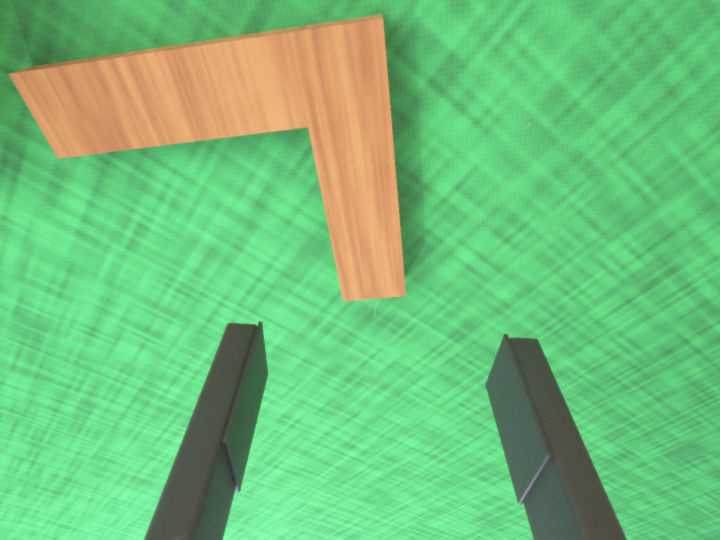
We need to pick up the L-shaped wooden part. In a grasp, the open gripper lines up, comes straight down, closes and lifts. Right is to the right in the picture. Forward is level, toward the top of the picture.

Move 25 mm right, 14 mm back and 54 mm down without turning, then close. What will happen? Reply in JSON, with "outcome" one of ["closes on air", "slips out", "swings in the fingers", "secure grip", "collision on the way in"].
{"outcome": "collision on the way in"}

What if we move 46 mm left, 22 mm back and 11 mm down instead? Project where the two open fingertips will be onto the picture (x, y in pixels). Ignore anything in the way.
(147, 368) and (342, 377)

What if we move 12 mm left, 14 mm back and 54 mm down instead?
(267, 274) and (428, 283)
